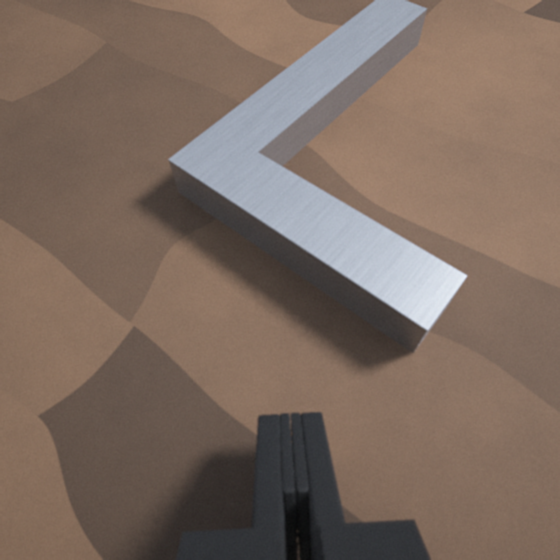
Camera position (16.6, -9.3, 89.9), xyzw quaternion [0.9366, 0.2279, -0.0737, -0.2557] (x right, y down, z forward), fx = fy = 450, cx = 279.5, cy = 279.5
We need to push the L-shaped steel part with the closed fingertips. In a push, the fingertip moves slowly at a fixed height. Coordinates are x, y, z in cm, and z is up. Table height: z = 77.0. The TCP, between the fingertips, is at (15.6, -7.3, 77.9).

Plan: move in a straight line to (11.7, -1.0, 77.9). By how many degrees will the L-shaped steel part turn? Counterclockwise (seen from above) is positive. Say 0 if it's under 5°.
0
